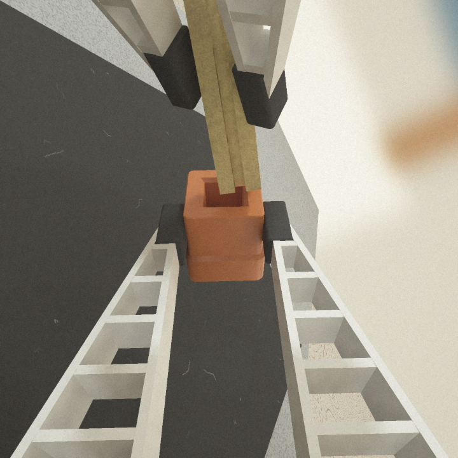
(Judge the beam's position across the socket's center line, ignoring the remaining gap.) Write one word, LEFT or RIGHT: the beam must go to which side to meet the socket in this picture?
LEFT
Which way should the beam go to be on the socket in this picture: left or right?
left
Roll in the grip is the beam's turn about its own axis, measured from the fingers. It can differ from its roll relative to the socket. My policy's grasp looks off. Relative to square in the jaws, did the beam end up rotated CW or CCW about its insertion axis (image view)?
CCW
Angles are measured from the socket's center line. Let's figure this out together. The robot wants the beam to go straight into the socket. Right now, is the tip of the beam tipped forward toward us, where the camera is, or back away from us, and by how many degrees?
Forward toward us, 9 degrees.
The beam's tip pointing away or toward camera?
toward
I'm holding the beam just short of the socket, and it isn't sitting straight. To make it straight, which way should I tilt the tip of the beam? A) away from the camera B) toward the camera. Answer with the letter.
A
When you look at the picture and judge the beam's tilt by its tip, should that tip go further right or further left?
The tip should go further left.
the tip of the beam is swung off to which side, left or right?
right
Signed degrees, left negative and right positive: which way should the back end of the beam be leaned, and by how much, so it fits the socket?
+7°
